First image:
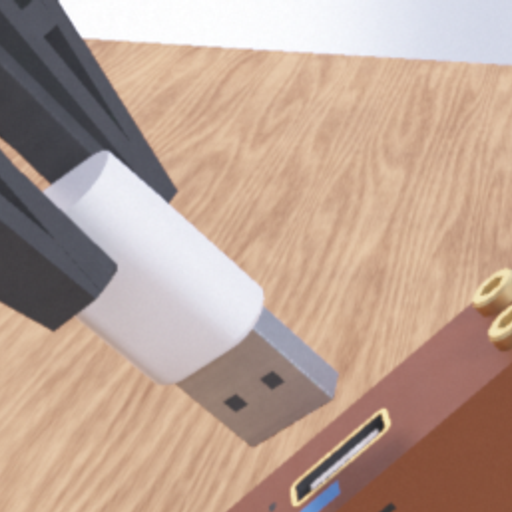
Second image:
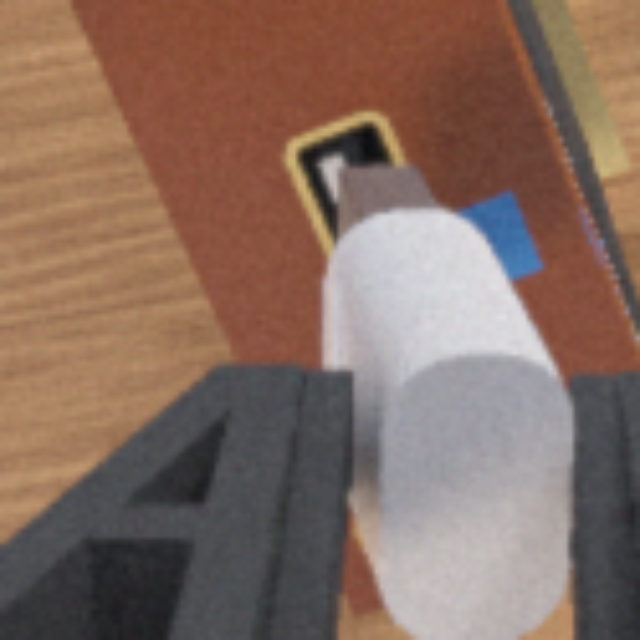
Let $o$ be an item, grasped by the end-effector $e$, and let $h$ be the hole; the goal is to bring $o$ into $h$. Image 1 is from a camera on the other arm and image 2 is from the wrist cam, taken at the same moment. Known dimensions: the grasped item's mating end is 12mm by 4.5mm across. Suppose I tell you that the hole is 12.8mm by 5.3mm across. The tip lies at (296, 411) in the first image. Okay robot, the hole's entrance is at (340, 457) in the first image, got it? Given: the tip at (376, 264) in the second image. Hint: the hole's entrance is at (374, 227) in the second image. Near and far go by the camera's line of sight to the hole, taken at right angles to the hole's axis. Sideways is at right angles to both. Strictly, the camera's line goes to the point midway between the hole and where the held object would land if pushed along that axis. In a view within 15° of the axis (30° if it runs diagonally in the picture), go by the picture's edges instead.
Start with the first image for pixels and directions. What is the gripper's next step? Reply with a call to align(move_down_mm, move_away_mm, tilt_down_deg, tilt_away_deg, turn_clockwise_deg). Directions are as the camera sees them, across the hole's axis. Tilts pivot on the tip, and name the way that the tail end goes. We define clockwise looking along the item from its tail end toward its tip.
align(0.3, 0.2, -3, 6, -22)
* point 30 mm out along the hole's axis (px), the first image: (131, 258)
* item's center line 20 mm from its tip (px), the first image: (153, 288)
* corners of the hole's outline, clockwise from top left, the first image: (294, 485), (381, 411), (386, 428), (297, 504)
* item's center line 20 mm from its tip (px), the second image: (433, 398)
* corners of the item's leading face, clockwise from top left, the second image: (337, 166), (416, 163), (414, 359), (337, 363)
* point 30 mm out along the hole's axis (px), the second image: (390, 436)
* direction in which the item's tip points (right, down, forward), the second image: [-0.16, -0.36, 0.92]
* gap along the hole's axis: 7.1 mm
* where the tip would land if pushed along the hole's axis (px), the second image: (373, 221)
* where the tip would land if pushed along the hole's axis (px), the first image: (342, 455)
